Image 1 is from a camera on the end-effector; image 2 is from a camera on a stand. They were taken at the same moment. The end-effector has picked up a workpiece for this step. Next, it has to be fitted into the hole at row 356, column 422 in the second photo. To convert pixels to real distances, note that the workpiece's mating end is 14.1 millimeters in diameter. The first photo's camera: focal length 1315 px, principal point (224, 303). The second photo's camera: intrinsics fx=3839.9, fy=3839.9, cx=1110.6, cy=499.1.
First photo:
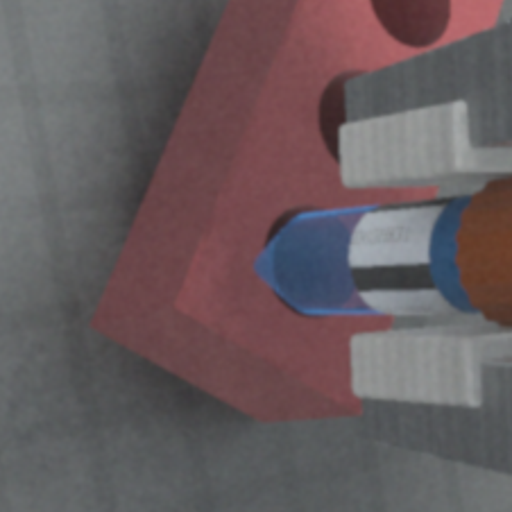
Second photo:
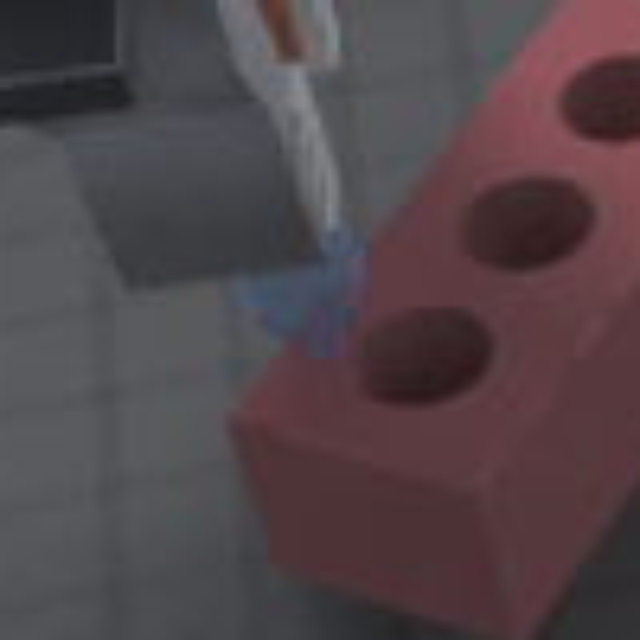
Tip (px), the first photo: (263, 266)
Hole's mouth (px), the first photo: (311, 261)
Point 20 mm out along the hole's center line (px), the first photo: (393, 241)
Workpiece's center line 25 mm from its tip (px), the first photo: (369, 260)
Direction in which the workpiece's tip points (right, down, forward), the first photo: [-0.53, 0.01, 0.85]
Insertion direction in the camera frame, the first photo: [-0.52, 0.12, 0.85]
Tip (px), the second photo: (327, 353)
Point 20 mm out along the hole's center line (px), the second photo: (388, 238)
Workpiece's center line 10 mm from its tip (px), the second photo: (308, 301)
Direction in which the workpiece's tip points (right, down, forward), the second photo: [0.06, 0.59, 0.80]
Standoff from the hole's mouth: 3.3 mm
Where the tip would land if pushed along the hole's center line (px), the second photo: (333, 372)
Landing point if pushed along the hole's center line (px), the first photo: (251, 269)
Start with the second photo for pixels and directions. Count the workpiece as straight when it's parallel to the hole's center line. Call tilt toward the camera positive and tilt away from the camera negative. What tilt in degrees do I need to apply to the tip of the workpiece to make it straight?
+6°
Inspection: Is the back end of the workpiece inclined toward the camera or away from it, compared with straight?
The back end is inclined 6° toward the camera.
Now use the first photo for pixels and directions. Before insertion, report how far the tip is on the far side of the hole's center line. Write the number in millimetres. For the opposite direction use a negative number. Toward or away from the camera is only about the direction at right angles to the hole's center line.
-11.1
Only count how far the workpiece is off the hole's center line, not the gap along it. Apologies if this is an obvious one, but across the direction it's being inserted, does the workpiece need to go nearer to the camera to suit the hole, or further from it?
further
